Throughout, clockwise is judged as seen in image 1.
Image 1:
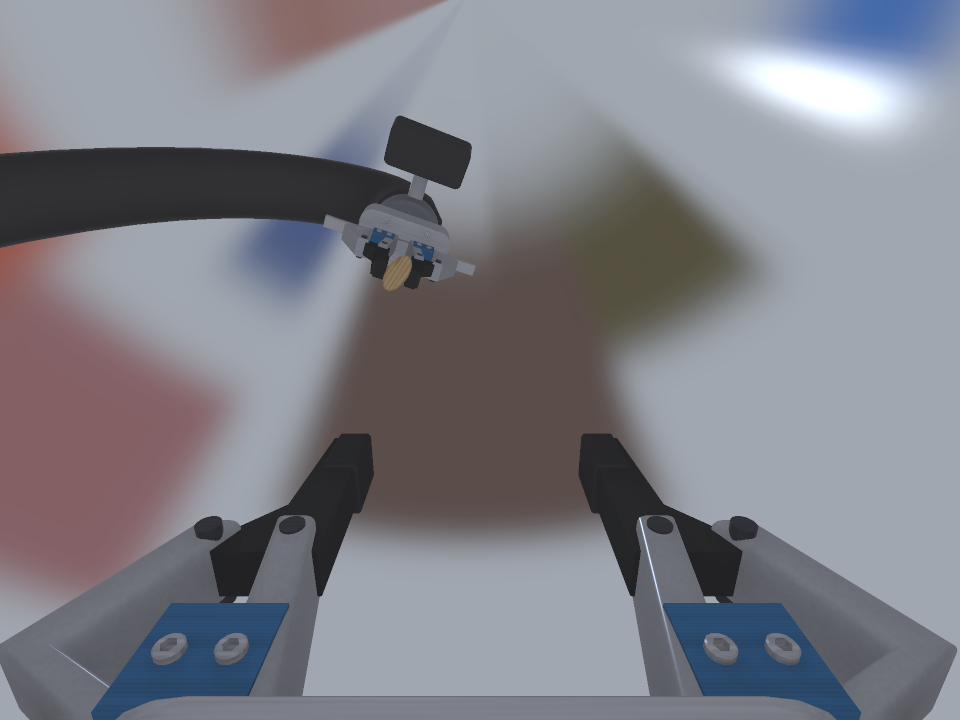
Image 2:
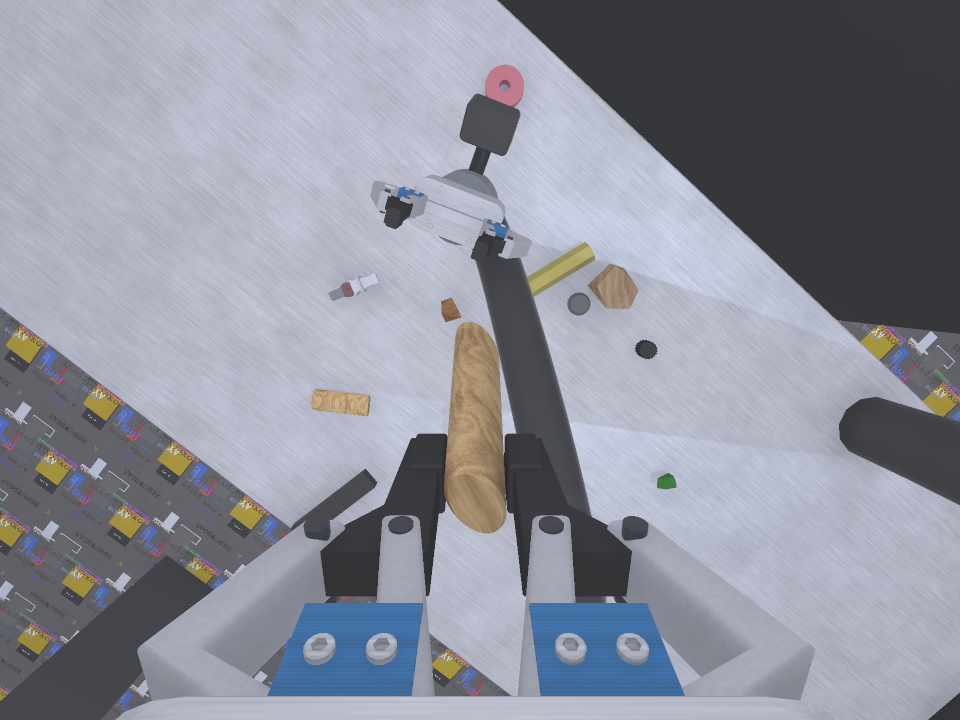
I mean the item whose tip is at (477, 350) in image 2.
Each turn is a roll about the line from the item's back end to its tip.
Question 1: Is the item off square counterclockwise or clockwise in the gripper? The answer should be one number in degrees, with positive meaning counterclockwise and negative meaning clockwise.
-19

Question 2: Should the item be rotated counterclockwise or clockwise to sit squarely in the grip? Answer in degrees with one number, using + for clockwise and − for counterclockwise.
-19
